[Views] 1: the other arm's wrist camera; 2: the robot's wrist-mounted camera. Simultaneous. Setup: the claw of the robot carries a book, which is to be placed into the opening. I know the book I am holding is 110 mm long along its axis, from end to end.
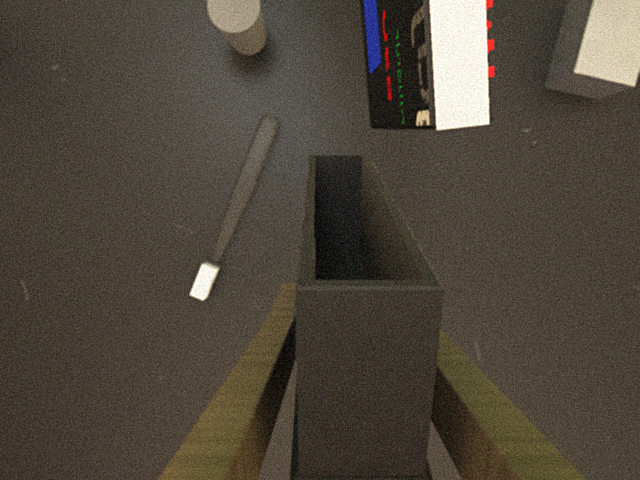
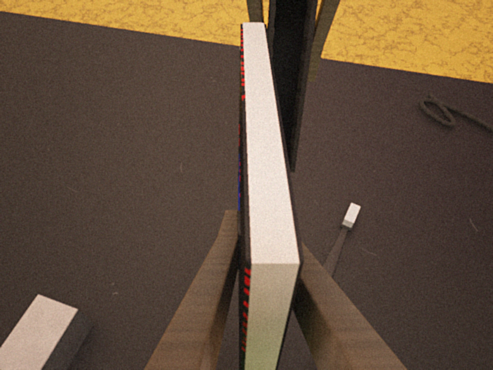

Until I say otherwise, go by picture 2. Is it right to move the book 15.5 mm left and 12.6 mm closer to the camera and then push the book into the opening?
Not yet. That move goes the wrong way. Tilt the book's rear end 7° left and 7° closer to the camera, pivoting on its leading end. Move the book 15.5 mm right and 12.6 mm closer to the camera. Then slide it straight in.
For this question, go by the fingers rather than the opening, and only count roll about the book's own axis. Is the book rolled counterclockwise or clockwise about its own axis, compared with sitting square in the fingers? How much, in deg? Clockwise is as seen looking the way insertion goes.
0°
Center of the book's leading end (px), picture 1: [409, 127]
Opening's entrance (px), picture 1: [347, 192]
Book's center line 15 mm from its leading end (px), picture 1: [405, 64]
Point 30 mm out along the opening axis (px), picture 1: [350, 55]
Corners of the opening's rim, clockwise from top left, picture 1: [315, 156], [362, 156], [423, 279], [312, 279]
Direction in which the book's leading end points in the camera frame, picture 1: [0.11, 0.97, 0.23]
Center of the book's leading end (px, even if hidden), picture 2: [249, 120]
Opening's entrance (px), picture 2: [285, 86]
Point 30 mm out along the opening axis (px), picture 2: [285, 114]
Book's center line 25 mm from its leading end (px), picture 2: [251, 153]
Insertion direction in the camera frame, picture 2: [0.09, -0.60, 0.80]
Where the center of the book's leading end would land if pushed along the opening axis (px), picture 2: [251, 107]
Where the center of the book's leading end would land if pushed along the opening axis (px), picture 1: [405, 180]
